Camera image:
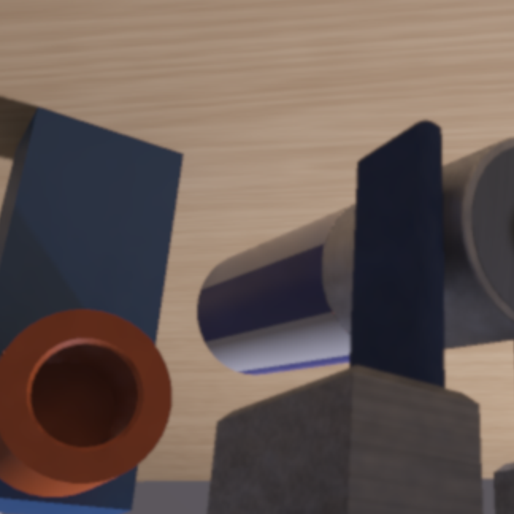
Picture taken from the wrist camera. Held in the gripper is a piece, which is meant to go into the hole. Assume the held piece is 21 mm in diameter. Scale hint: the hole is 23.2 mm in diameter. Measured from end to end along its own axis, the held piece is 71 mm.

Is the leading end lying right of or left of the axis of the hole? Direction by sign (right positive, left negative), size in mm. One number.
9.6
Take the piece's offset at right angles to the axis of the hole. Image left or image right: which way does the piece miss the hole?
Image right
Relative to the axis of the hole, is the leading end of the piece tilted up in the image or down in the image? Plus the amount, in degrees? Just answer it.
10 degrees up
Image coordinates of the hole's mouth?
[87, 393]
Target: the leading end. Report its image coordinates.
[254, 313]
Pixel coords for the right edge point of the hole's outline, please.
[138, 401]
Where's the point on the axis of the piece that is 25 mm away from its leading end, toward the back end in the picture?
[327, 293]
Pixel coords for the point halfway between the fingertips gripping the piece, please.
[478, 181]
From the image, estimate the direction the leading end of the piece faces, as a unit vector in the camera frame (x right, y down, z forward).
[-0.57, 0.18, 0.80]
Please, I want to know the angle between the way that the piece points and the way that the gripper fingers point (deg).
80
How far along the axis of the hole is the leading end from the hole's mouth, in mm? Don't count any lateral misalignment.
63.9 mm
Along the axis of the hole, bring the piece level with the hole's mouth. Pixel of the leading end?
[131, 393]
